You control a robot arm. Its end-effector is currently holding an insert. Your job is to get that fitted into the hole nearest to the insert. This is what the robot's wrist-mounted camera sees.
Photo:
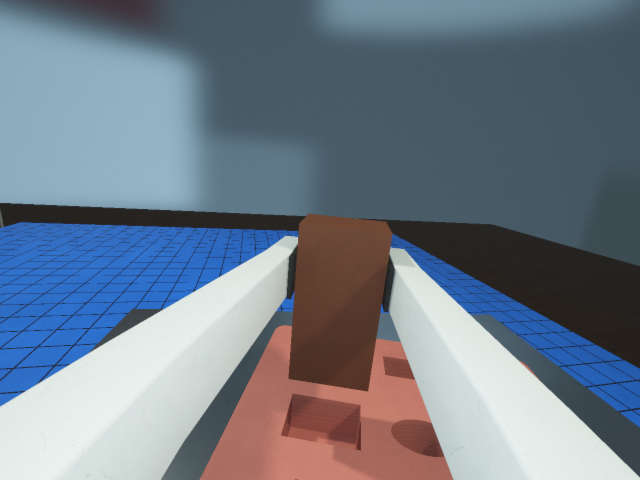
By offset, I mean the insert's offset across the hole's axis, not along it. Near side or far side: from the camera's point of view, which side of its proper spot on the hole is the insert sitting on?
Near side
